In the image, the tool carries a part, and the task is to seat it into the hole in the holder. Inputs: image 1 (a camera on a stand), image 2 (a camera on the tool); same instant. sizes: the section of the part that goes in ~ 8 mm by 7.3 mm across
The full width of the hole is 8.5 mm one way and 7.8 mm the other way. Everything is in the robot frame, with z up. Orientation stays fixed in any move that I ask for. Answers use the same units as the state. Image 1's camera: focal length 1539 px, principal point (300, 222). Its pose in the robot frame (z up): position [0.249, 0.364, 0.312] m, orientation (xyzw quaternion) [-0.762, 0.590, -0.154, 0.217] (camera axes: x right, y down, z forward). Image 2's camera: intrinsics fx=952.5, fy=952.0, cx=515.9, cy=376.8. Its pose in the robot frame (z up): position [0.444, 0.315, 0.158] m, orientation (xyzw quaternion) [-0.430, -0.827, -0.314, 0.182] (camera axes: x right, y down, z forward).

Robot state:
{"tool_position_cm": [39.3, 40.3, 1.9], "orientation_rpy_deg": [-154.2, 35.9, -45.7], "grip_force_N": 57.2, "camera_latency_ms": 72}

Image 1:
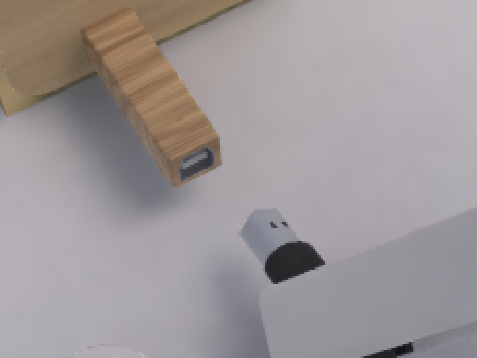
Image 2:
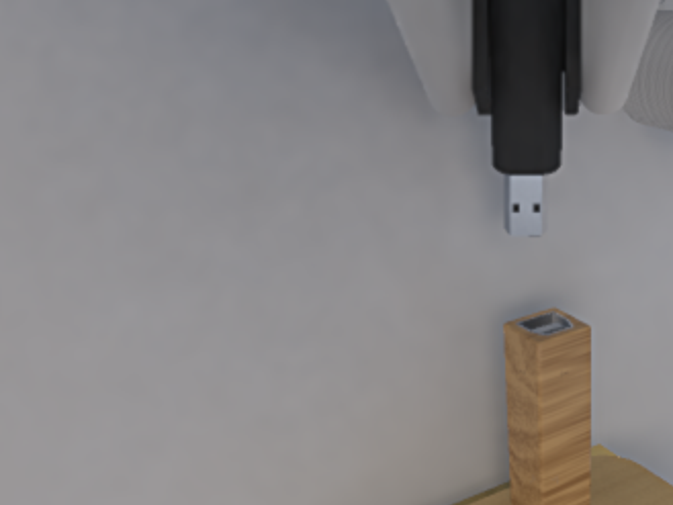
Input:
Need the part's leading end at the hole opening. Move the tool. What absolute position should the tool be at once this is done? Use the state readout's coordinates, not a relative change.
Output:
[40.4, 42.1, 1.9]

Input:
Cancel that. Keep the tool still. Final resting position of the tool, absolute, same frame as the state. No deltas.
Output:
[39.3, 40.3, 1.9]
